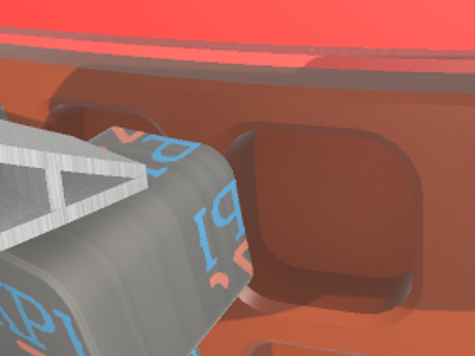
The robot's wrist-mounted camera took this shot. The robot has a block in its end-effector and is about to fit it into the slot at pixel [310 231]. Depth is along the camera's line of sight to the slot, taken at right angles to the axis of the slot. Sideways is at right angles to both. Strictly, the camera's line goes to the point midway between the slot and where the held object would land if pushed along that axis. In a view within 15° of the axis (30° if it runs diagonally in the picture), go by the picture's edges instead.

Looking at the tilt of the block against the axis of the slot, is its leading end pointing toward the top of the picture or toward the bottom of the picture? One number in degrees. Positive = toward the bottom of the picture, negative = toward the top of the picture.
-3

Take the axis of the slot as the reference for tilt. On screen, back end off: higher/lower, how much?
Lower, 3°
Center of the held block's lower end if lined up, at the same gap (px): (284, 263)

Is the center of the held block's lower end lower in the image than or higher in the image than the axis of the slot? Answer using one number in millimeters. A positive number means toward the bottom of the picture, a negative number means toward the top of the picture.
-17.6

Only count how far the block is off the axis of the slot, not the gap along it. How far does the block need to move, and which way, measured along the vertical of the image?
17.6 mm toward the bottom
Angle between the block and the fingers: 15 deg

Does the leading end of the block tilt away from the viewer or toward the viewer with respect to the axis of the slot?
Toward

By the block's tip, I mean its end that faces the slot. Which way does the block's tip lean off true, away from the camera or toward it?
Toward
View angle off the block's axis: 50 deg
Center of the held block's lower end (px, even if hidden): (176, 206)
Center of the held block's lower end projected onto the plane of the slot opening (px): (211, 182)

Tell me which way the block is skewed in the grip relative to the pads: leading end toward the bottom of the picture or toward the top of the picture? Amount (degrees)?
10 deg up

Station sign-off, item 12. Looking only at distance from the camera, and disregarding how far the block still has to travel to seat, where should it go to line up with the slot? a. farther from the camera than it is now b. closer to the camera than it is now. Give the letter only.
b

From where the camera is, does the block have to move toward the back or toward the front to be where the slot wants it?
front
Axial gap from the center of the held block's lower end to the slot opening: 12.4 mm
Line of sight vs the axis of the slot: 32 deg
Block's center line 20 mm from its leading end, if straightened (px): (101, 257)
